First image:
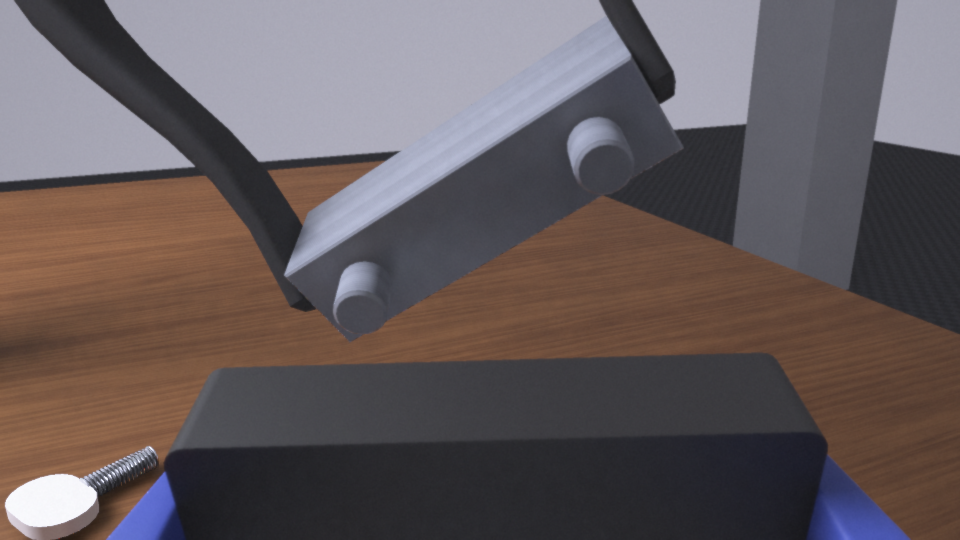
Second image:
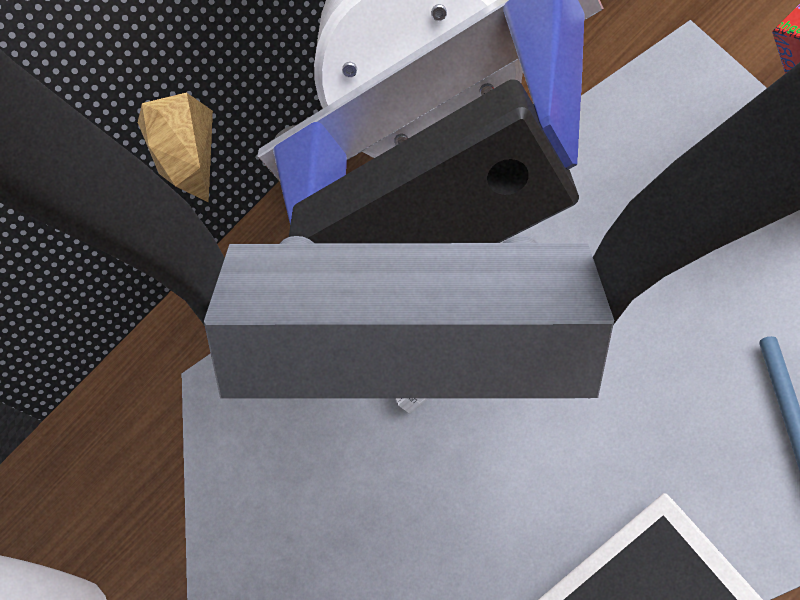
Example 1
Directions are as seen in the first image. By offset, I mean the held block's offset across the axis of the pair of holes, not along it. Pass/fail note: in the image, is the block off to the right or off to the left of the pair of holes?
Off to the left
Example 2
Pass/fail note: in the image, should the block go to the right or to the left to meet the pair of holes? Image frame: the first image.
To the right
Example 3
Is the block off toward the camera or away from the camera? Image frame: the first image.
toward the camera
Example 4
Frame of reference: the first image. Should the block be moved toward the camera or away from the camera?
away from the camera
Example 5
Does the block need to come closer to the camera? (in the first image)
No.
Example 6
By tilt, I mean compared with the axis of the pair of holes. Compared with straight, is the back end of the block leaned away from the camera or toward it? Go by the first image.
Toward the camera
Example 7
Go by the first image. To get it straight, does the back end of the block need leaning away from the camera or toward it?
Away from the camera
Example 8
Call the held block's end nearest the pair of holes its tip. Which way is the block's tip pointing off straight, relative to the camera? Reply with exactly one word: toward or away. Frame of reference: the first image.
away
